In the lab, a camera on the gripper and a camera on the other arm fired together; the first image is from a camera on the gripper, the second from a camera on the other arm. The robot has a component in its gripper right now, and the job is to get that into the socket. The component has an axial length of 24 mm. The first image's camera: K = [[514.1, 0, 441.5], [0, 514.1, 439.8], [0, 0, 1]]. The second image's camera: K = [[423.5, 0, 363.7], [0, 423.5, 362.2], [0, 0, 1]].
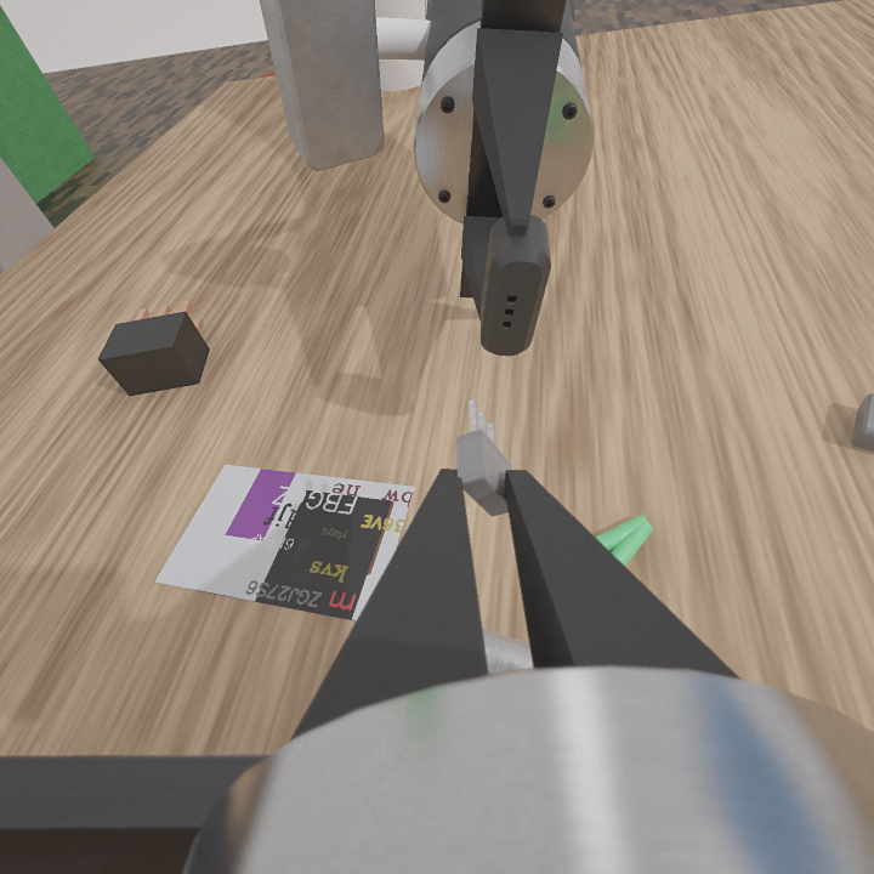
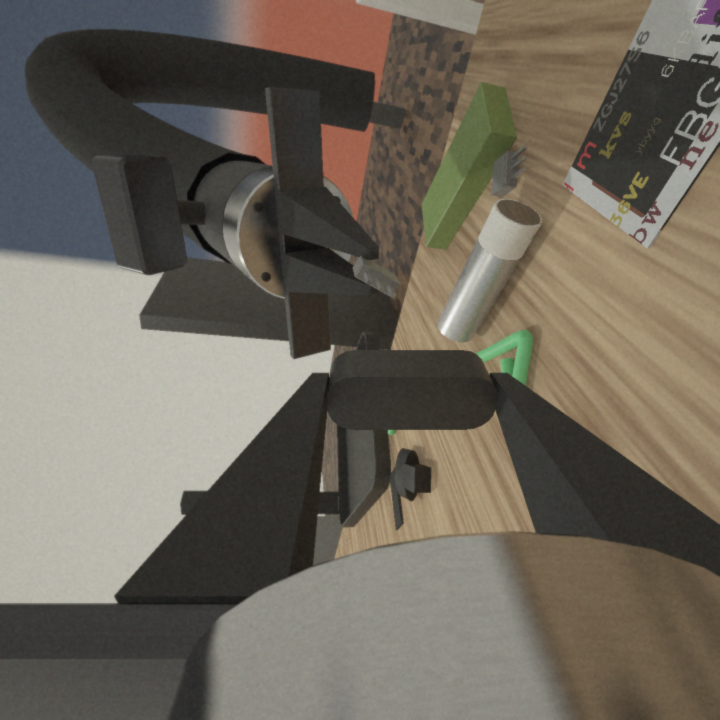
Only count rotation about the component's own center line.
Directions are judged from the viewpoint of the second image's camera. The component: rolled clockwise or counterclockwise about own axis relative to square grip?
clockwise
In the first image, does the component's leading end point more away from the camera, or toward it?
away
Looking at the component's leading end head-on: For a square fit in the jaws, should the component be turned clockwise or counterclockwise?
counterclockwise
